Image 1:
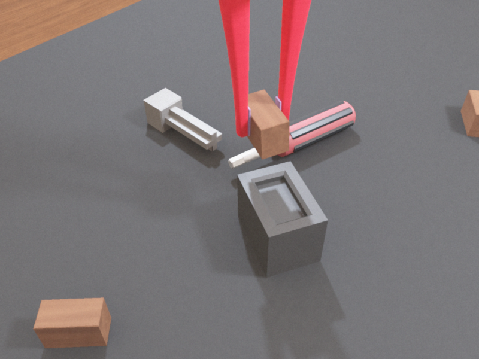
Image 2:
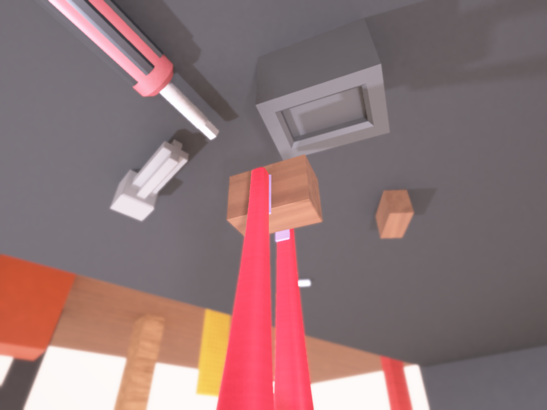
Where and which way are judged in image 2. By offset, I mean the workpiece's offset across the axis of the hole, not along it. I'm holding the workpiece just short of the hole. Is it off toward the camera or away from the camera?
It's off away from the camera.
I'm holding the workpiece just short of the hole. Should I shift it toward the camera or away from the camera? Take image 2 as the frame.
I should shift it toward the camera.
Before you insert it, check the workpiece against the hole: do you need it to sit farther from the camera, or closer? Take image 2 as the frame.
Closer
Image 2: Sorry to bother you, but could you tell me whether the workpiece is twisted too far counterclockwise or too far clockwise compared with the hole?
Counterclockwise
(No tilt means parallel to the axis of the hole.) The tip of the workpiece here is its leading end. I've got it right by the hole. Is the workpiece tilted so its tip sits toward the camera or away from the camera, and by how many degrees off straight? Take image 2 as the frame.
Tip toward the camera, 3°
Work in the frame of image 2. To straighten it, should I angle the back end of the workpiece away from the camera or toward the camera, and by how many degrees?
Toward the camera, 3 degrees
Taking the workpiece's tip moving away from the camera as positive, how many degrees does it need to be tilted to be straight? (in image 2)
3°
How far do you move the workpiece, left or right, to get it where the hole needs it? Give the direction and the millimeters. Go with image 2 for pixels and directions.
24 mm right
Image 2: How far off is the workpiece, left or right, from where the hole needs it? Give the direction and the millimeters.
24 mm left
